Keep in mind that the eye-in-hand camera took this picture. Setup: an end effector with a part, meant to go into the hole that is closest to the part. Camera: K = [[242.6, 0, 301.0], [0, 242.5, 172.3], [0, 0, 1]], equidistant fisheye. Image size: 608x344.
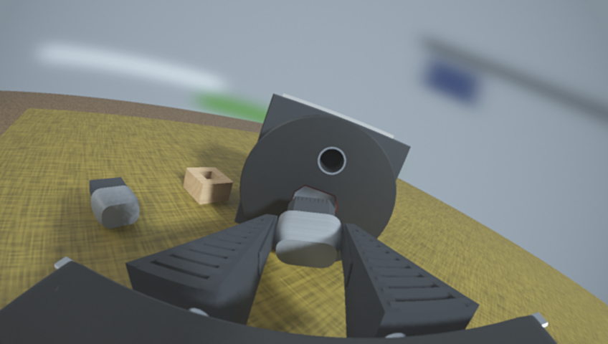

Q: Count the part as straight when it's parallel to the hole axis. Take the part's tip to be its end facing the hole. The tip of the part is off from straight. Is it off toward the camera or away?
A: toward

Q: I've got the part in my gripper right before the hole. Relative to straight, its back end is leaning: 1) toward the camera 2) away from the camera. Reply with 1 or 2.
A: 2

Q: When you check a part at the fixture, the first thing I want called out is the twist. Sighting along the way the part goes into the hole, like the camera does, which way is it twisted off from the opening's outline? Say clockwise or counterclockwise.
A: counterclockwise

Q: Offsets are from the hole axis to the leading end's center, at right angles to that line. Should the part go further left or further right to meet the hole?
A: right
